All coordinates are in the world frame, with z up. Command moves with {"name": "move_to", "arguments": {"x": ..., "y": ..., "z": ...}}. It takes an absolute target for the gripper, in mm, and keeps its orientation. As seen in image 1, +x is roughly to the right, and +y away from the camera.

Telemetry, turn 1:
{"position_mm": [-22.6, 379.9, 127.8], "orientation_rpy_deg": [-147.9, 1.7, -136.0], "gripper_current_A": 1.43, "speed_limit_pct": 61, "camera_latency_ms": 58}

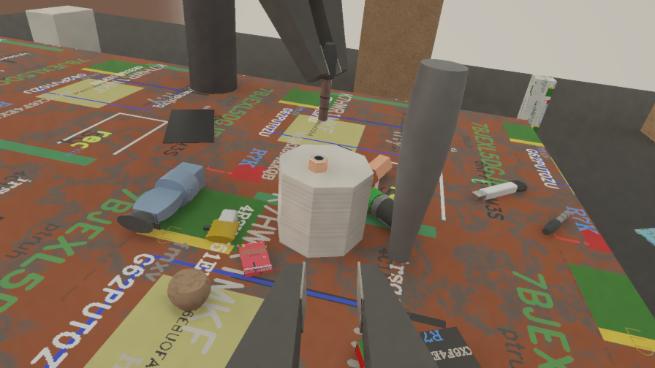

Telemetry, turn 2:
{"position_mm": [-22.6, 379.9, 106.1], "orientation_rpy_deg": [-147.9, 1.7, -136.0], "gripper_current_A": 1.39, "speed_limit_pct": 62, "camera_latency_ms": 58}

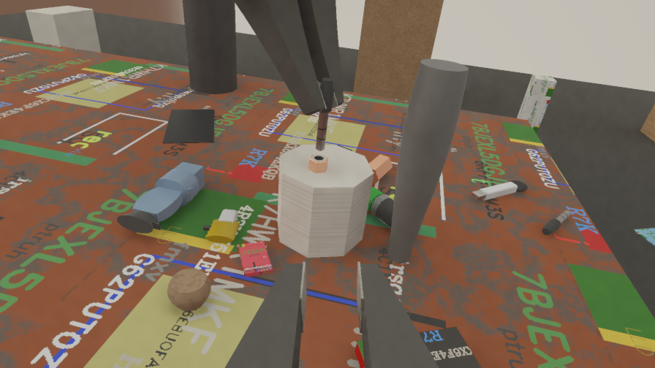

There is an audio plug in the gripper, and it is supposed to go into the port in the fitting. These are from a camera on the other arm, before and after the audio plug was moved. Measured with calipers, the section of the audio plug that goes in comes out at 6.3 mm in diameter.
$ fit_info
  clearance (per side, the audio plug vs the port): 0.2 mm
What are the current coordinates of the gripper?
[-22.6, 379.9, 106.1]
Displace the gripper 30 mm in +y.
{"name": "move_to", "arguments": {"x": -22.6, "y": 409.9, "z": 106.1}}
